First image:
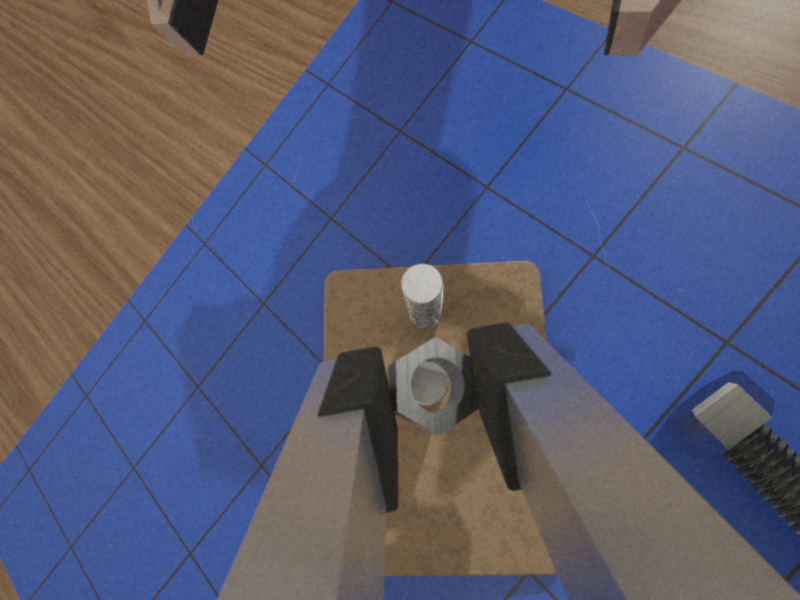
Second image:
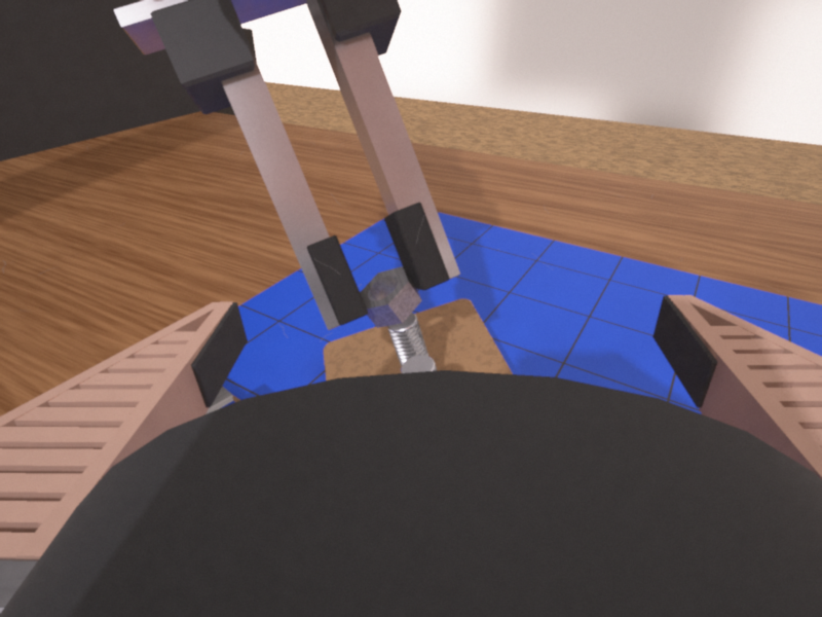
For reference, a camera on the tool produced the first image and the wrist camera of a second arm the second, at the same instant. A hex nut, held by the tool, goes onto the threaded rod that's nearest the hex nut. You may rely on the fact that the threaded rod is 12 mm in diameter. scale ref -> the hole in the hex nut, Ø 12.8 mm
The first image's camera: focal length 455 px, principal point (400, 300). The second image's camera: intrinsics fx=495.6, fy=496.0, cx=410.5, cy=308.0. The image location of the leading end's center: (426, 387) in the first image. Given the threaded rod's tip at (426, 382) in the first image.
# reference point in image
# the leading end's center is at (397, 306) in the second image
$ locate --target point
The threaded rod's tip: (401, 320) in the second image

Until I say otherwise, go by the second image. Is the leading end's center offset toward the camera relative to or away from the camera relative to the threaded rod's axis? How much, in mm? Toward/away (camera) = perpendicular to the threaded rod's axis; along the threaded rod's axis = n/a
1.4 mm away
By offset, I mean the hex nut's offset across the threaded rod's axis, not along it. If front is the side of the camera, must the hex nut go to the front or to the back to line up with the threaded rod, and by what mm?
To the front, 1.4 mm.
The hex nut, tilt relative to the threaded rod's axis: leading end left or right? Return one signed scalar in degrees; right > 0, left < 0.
16
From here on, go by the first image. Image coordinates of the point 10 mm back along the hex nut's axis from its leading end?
(437, 385)
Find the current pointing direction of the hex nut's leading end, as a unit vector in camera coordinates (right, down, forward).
[-0.20, 0.23, 0.95]
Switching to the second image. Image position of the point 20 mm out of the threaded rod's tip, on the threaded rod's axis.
(387, 277)
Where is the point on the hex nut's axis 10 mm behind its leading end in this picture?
(383, 288)
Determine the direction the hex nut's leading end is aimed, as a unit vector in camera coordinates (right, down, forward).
[0.49, 0.66, 0.57]
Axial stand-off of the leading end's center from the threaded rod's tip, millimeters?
5.8 mm
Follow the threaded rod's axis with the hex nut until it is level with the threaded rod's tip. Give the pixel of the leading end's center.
(400, 318)
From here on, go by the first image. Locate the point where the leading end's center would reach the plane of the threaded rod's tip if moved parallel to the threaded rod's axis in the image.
(426, 387)
